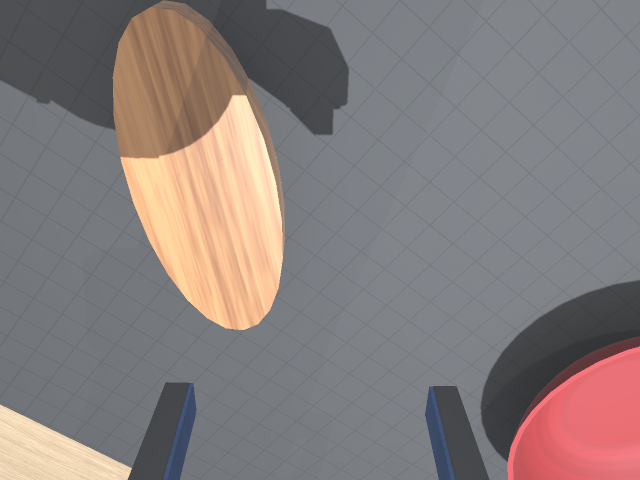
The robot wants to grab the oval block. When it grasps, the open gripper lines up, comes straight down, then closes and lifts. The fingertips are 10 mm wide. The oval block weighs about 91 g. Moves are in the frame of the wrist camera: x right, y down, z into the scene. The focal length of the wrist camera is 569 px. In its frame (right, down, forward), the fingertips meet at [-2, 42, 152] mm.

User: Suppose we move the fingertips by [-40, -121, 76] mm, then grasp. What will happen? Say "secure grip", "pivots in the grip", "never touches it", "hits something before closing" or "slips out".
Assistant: hits something before closing

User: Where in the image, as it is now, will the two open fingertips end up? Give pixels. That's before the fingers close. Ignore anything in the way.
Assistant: [137, 41] and [292, 44]

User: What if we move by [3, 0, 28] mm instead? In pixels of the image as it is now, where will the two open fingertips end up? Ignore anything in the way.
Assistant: [223, 372] and [418, 375]
